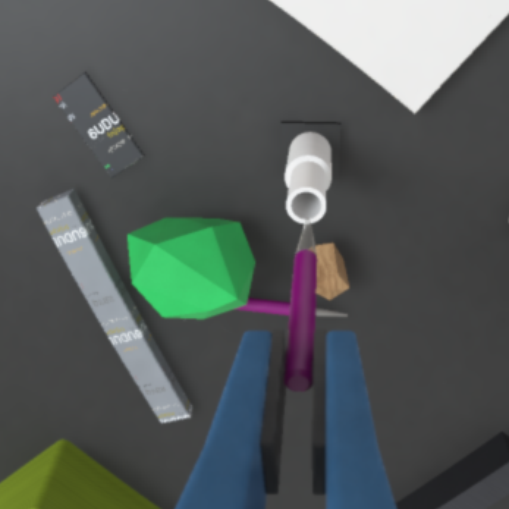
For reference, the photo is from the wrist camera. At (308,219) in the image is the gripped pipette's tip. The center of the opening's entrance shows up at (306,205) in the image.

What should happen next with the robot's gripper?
It's lined up and straight, so slide it straight in.
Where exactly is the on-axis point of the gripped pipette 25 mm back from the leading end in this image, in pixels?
(305,257)
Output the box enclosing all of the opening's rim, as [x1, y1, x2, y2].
[290, 191, 321, 219]
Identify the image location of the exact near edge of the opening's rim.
(307,191)
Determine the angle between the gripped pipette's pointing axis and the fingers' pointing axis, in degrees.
0
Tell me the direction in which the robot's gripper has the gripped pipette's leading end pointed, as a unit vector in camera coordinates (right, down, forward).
[0.00, -0.57, 0.82]
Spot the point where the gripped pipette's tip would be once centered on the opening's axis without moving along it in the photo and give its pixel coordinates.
(305,219)
